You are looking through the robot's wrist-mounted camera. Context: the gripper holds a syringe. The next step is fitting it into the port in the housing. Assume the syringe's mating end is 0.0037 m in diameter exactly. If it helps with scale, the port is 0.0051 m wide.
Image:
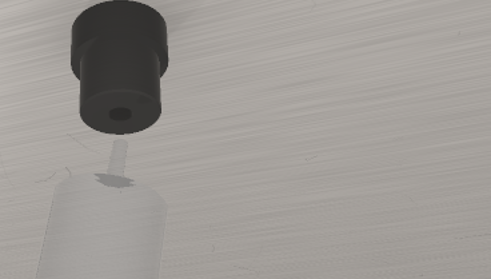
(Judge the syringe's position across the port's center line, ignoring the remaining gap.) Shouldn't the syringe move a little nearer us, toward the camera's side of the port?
Yes

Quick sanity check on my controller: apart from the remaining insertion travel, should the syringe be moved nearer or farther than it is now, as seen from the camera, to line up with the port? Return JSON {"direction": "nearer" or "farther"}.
{"direction": "nearer"}

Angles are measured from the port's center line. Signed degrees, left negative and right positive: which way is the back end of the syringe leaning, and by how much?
-9°

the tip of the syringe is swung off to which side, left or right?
right

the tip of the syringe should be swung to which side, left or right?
left

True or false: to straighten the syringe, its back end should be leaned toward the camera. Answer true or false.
false
